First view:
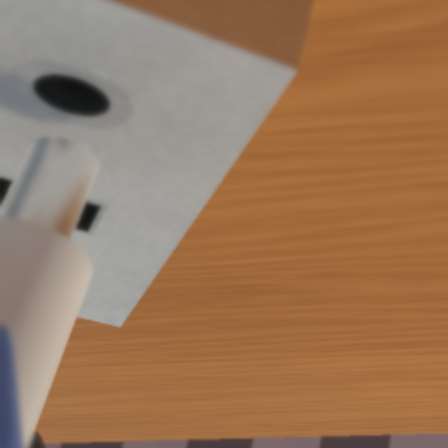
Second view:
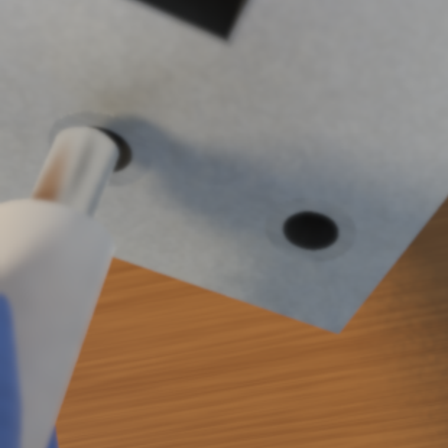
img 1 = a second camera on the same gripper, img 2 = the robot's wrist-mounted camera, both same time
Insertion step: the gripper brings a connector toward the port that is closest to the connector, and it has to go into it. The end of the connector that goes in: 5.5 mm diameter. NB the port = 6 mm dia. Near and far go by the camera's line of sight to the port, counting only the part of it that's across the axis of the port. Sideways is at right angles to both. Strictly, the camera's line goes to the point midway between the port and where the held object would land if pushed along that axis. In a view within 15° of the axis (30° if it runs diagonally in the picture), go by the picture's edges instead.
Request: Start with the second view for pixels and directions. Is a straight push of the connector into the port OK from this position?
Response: Not yet. Swing the connector's back end 3 deg left and 9 deg to the near side, pivoting on its tip. Shift the connector 1.2 mm right and 3.7 mm to the far side. Then push it straight in.
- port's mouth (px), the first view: (72, 95)
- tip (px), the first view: (67, 151)
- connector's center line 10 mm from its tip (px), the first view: (25, 246)
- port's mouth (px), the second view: (100, 149)
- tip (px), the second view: (90, 140)
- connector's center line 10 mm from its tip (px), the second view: (55, 226)
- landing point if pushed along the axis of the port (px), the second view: (100, 119)
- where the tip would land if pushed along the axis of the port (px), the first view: (78, 120)
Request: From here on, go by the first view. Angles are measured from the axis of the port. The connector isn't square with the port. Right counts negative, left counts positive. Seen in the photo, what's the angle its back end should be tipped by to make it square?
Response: -3°
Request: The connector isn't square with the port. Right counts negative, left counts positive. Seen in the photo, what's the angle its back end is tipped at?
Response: 3°
